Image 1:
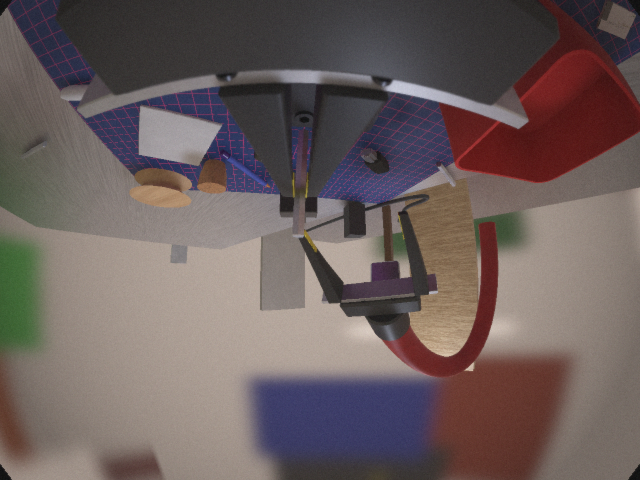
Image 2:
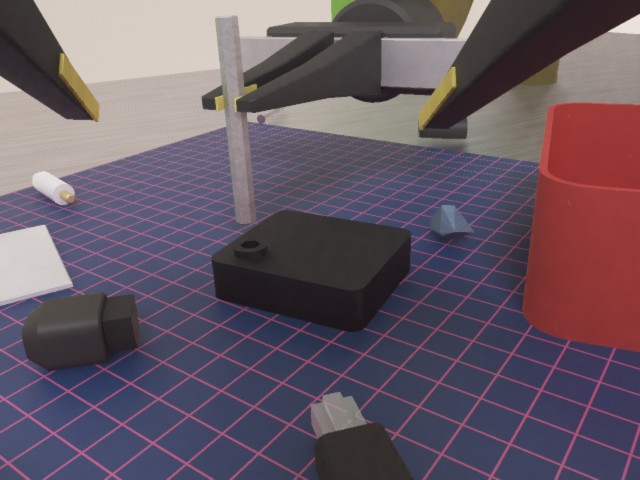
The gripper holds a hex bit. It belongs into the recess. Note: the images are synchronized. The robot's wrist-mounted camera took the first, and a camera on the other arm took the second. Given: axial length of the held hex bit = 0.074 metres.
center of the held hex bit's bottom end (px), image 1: (303, 131)
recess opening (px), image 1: (304, 119)
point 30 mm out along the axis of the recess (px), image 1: (303, 155)
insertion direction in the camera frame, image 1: [0.00, -0.99, 0.17]
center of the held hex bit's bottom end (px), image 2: (246, 221)
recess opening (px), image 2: (250, 244)
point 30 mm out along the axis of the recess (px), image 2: (243, 170)
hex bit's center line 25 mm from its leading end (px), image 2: (240, 157)
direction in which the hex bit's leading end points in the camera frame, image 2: [0.05, 0.93, 0.37]
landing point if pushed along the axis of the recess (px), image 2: (248, 245)
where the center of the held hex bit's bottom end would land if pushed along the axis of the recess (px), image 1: (304, 120)
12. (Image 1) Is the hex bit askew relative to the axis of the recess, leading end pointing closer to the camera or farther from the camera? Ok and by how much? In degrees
2° farther
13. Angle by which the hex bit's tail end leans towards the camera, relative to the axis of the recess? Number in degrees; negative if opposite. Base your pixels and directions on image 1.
2
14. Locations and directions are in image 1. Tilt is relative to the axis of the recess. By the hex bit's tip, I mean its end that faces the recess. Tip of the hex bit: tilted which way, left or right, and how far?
2° to the right
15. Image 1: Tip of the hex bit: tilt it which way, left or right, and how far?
2° to the left
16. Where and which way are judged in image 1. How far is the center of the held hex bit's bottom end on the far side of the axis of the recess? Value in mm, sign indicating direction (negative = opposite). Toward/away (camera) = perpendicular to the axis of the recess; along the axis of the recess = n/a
1
